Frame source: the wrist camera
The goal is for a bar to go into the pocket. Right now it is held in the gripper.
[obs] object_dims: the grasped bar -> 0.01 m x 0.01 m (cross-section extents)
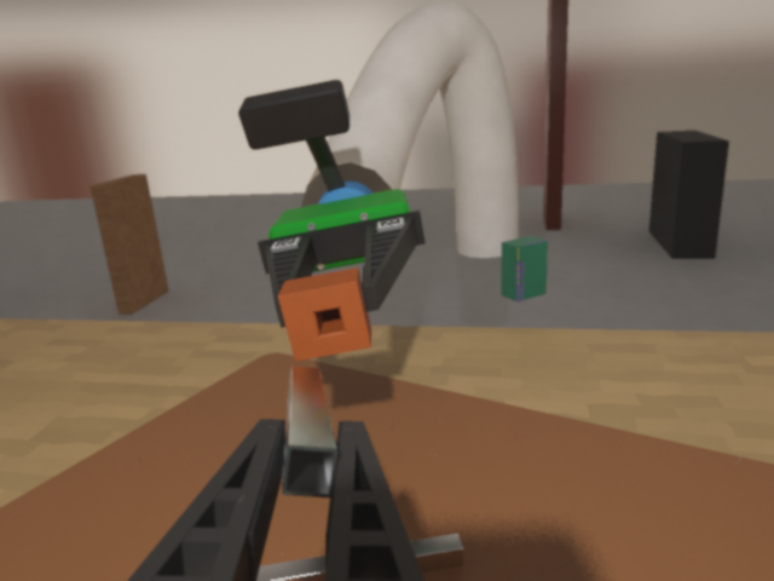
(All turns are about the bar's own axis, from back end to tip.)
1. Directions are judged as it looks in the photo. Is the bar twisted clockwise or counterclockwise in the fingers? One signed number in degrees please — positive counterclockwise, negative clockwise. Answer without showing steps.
-5
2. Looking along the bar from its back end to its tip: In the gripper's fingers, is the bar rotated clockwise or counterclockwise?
clockwise
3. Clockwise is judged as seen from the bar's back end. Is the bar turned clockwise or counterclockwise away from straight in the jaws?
clockwise
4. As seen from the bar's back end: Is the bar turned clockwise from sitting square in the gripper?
yes
